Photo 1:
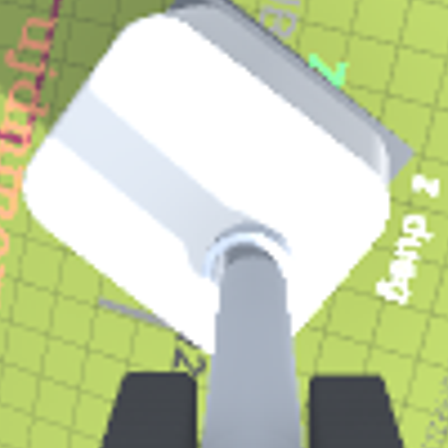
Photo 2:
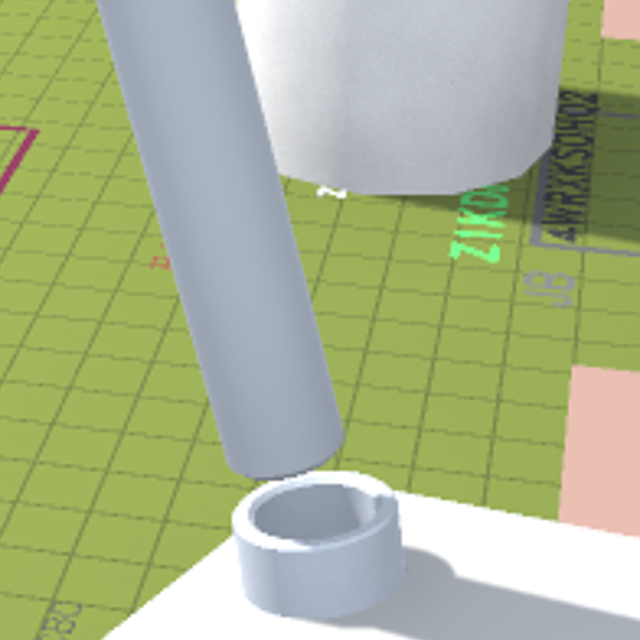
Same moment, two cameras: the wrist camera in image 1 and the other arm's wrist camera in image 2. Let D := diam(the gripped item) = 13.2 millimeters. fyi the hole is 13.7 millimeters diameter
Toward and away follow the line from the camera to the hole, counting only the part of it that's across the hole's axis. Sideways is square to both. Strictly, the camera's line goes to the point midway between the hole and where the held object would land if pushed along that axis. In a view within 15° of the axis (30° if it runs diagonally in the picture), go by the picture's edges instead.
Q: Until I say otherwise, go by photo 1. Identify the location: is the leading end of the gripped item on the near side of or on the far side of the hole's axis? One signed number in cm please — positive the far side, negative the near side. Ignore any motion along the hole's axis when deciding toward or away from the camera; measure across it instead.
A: -0.10
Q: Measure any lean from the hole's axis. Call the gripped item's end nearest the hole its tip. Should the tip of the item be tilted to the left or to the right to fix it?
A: The tip should be tilted to the right.
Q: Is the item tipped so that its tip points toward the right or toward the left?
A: Its tip points toward the left.
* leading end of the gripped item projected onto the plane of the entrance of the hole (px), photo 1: (257, 277)
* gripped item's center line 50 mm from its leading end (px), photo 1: (252, 388)
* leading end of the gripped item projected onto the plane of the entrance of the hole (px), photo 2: (295, 510)
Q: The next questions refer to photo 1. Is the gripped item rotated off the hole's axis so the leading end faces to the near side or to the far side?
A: far side
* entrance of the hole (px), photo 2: (314, 507)
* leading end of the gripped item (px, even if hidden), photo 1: (253, 287)
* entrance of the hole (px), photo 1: (246, 278)
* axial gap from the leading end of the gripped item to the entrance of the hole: 0.68 cm
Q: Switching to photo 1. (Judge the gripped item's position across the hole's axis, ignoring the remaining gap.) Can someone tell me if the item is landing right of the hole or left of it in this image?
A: It's landing right of it.
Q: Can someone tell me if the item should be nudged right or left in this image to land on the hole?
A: It should be nudged left.
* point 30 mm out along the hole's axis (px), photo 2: (282, 257)
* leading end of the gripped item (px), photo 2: (287, 456)
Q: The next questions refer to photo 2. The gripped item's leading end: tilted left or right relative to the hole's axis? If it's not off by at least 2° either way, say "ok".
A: right
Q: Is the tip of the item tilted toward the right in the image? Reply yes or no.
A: yes
